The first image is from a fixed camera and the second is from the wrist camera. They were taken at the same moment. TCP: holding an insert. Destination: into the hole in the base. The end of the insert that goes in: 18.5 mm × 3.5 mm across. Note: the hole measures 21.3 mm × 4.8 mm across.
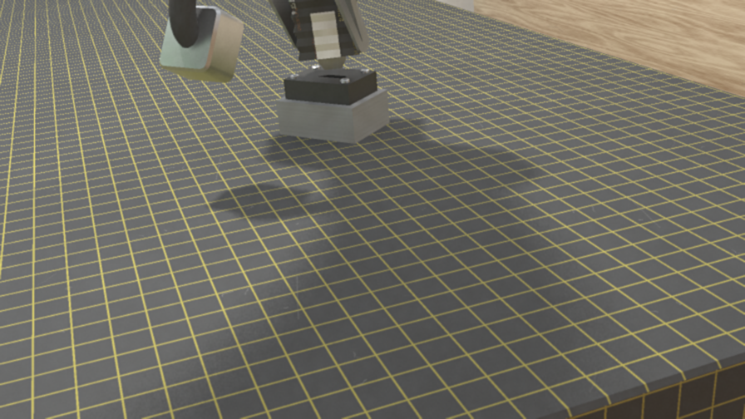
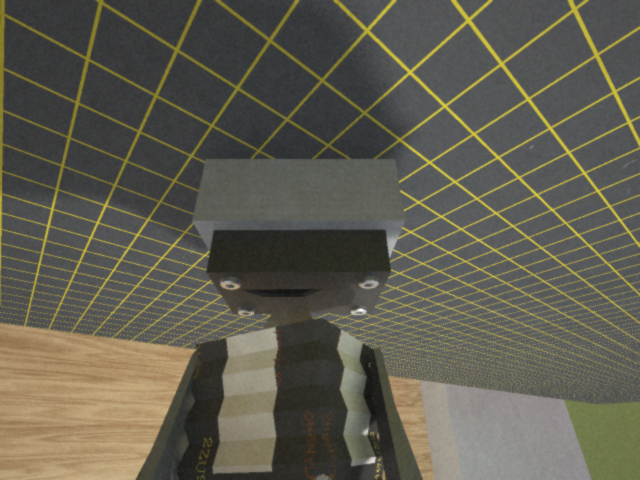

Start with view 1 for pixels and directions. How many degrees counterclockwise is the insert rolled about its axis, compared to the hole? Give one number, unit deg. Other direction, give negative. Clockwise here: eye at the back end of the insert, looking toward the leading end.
27.9
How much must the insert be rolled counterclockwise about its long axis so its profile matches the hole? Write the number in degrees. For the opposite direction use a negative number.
-27.9
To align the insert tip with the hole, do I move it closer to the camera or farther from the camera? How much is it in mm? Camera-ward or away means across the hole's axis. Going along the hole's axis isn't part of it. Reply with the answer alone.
closer, 2.9 mm
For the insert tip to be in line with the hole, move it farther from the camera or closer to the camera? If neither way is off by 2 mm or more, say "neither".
closer
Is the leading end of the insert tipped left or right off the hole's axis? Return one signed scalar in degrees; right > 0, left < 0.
2.7
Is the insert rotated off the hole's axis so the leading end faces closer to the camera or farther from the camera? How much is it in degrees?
farther, 0.7°
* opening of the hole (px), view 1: (335, 76)
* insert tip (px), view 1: (333, 68)
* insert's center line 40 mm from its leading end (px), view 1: (324, 7)
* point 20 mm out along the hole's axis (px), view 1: (332, 46)
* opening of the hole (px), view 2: (283, 293)
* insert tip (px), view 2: (289, 309)
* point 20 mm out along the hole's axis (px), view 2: (279, 360)
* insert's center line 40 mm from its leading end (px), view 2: (289, 465)
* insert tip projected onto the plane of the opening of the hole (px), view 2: (290, 295)
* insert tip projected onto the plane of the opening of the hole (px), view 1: (334, 75)
